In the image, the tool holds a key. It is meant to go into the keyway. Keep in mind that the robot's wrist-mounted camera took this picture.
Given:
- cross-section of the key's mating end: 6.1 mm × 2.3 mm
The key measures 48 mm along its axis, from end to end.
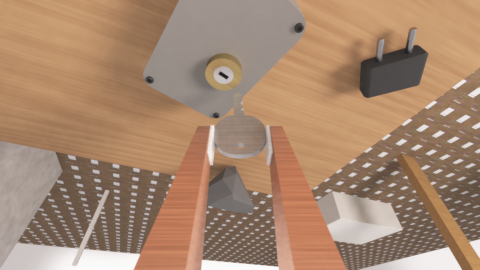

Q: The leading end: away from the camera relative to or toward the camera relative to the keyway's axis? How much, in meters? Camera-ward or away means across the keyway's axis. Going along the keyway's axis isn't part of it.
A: Away, 0.0105 m

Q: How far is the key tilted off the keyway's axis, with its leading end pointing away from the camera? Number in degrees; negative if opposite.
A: -1

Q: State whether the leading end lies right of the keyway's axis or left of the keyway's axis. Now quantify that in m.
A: Right, 0.0097 m

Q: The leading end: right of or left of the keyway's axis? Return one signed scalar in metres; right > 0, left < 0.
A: 0.0097

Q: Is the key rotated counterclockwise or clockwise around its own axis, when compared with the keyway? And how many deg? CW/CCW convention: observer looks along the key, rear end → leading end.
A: Counterclockwise, 38°

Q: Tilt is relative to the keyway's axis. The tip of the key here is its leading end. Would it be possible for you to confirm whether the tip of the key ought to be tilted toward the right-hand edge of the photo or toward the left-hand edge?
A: It ought to be tilted toward the right-hand edge.
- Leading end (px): (238, 93)
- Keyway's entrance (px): (223, 75)
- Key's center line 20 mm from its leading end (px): (239, 116)
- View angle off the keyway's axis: 33°
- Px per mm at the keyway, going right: 1.6
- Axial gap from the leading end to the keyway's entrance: 0.0036 m
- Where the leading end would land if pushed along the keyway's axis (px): (238, 90)
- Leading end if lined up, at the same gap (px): (223, 78)
